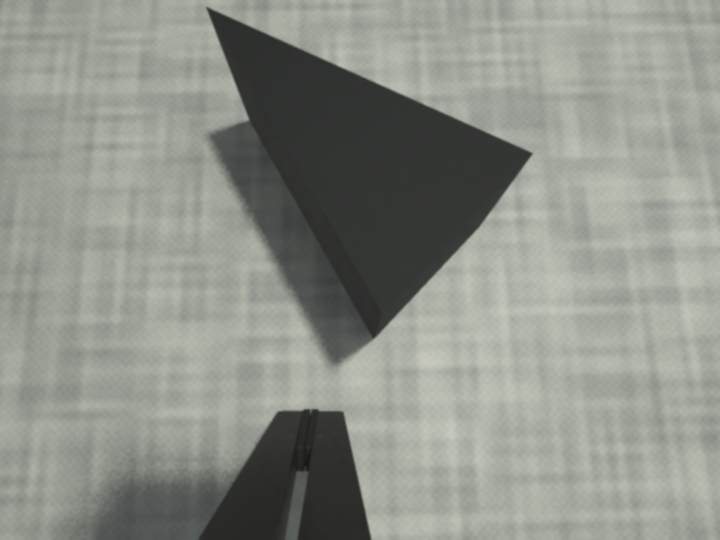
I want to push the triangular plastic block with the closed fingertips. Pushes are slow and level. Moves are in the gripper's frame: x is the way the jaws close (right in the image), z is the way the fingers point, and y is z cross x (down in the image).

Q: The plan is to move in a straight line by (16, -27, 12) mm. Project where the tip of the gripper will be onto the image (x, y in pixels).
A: (380, 289)

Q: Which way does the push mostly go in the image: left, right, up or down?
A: up

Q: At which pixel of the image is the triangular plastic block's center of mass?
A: (367, 195)

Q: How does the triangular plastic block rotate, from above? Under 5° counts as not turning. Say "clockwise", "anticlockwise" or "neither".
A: anticlockwise

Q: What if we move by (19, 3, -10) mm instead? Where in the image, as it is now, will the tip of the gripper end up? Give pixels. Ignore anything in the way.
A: (399, 453)
